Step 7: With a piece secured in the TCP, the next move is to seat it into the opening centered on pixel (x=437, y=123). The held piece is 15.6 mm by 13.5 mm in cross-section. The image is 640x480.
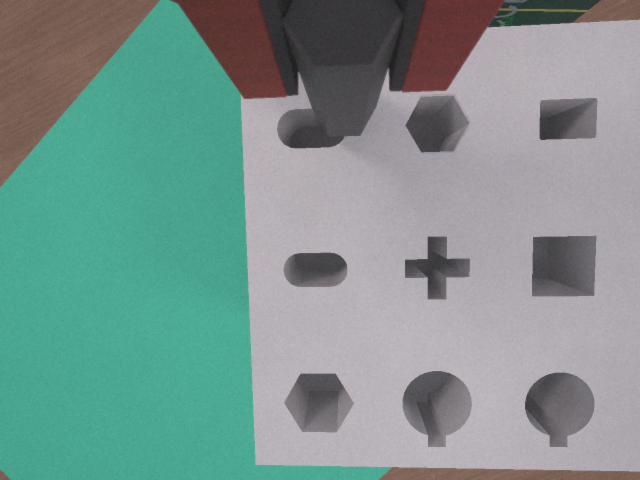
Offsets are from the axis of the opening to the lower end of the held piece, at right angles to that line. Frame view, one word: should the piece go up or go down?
down

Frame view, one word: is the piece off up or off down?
up
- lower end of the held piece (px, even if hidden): (344, 108)
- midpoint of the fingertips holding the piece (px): (343, 65)
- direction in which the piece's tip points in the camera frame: [0.06, -0.09, 0.99]
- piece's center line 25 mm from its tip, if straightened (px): (343, 77)
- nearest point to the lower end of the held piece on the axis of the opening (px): (440, 120)
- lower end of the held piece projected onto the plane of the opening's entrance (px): (344, 112)
